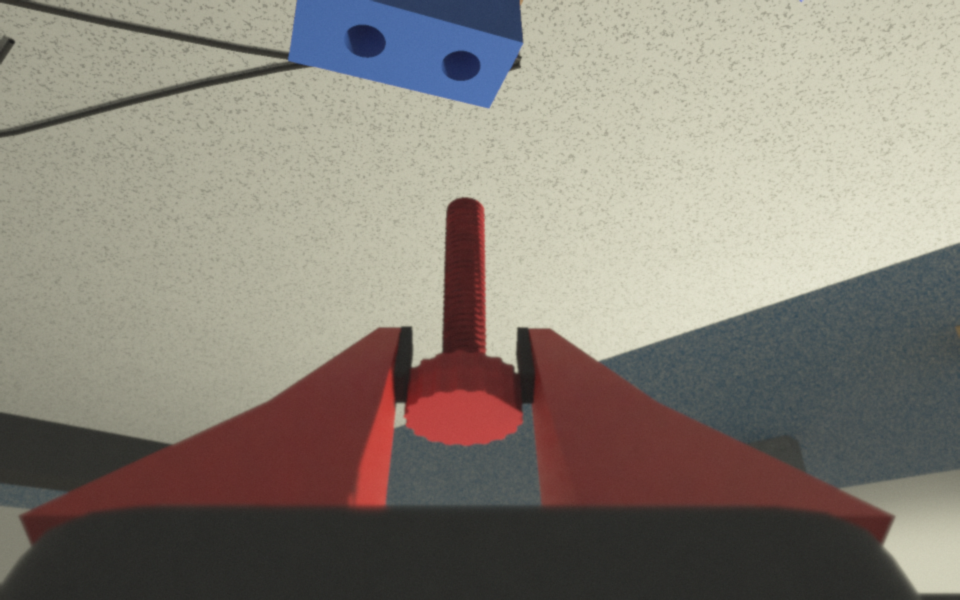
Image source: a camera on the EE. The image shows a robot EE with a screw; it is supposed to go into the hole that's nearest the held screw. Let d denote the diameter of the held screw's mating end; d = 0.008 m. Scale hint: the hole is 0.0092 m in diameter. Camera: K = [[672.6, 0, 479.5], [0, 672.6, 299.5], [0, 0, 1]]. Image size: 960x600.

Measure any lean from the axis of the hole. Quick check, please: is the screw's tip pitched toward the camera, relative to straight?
No
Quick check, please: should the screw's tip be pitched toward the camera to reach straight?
Yes
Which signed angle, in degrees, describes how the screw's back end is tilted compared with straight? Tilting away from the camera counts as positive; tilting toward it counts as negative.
-9.7°
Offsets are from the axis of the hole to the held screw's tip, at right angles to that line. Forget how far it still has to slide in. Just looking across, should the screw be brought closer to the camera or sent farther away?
farther away
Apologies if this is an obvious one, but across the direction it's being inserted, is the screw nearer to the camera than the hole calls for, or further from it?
nearer
